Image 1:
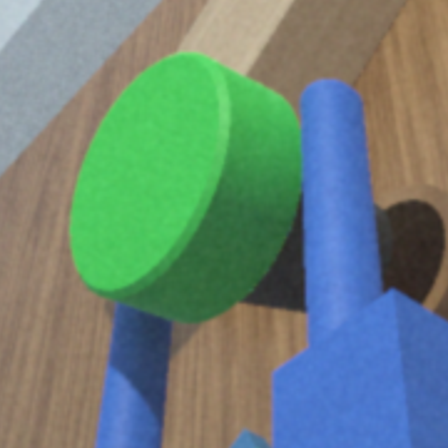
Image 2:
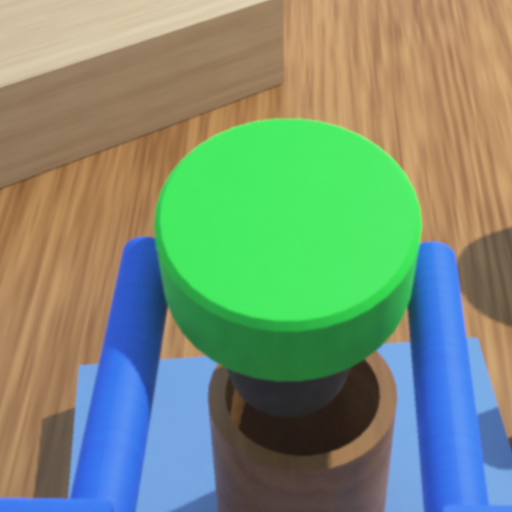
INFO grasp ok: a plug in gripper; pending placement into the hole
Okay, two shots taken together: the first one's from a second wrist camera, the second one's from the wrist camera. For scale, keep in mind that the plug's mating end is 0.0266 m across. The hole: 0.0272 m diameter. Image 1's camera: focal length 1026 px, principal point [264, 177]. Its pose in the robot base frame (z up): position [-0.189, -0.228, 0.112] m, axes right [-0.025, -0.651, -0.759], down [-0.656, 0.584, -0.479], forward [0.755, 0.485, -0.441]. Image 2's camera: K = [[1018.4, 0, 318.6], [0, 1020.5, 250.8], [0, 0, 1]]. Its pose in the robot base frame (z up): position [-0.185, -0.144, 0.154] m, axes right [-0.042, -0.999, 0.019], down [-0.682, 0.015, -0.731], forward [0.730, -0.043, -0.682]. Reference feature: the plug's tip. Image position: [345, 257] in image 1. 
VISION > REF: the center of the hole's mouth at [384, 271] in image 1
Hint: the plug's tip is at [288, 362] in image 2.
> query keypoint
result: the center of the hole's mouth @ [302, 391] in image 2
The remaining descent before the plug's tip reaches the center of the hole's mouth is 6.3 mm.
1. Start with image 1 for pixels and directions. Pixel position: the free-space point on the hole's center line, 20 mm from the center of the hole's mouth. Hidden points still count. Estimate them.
[294, 215]

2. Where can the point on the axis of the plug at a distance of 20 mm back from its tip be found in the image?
[255, 218]

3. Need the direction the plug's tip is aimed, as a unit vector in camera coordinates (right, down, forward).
[0.74, 0.34, 0.58]

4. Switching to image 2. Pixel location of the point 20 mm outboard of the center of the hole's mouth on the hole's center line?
[303, 312]

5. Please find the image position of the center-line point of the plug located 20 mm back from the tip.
[288, 299]

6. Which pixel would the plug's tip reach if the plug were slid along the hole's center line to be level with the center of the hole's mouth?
[288, 386]

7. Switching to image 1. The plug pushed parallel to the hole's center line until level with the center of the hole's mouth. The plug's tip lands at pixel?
[372, 273]

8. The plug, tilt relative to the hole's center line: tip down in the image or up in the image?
up

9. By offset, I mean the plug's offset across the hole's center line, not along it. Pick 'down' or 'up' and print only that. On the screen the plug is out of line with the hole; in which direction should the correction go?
up

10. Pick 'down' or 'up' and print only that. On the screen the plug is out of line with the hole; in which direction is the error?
down

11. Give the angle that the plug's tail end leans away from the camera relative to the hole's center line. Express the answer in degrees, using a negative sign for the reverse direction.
-9

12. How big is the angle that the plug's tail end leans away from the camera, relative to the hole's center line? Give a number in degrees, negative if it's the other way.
-9

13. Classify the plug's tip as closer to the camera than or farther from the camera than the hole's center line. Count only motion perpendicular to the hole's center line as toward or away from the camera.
farther

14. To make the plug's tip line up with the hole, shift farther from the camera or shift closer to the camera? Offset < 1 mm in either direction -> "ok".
closer

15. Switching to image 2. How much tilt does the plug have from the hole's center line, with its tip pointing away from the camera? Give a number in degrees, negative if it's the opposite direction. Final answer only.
11

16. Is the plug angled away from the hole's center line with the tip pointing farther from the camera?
yes
